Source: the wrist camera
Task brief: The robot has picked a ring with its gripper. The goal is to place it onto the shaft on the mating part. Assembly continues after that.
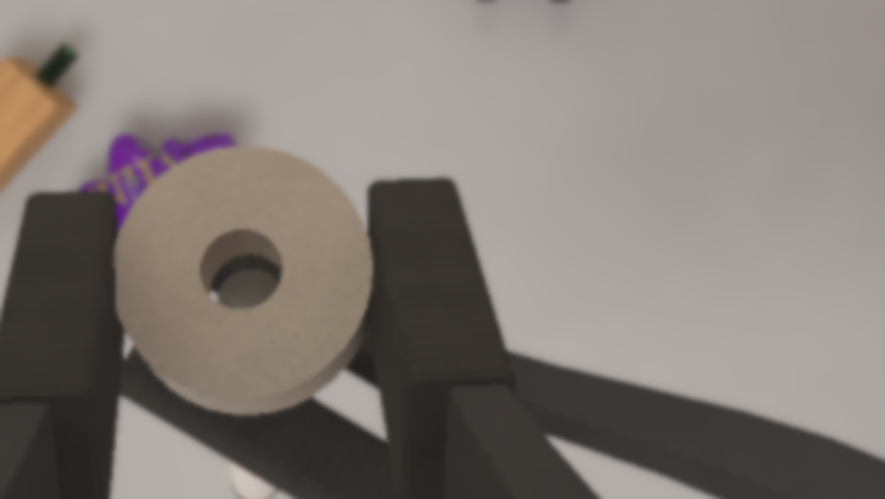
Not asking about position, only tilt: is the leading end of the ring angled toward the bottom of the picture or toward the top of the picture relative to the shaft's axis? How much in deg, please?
0°
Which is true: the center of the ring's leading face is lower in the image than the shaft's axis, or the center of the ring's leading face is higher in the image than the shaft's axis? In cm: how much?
0.00 cm
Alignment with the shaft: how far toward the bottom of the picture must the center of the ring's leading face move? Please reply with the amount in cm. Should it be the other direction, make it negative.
0.00
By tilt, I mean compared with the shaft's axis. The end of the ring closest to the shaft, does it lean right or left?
It leans right.
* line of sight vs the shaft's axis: 14°
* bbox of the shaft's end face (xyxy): [217, 269, 286, 336]
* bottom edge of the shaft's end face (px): (251, 336)
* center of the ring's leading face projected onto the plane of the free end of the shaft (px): (249, 302)
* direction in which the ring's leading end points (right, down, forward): [0.07, 0.30, 0.95]
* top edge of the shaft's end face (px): (251, 269)
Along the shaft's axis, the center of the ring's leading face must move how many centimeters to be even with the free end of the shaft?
Hard to tell from nearly end-on: probably 0.00 to 1.10 cm. A side view would settle it.
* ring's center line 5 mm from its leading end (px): (244, 277)
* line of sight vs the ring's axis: 15°
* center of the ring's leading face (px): (249, 291)
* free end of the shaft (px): (251, 302)
